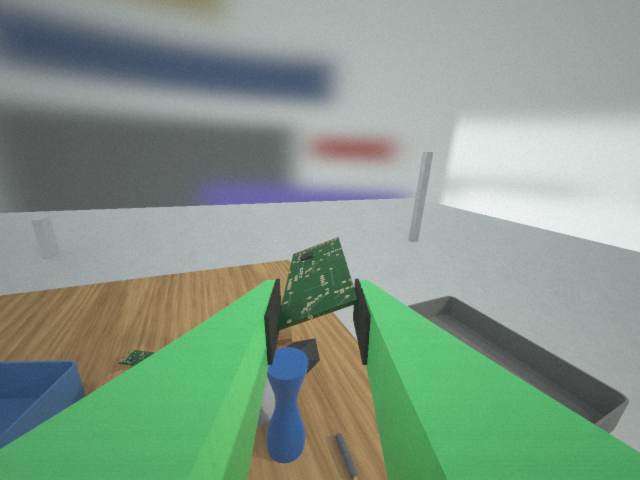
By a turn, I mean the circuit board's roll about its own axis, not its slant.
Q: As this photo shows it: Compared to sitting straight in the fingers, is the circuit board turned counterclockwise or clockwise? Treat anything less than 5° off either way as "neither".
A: counterclockwise
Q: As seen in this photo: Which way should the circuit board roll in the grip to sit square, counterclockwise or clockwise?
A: clockwise
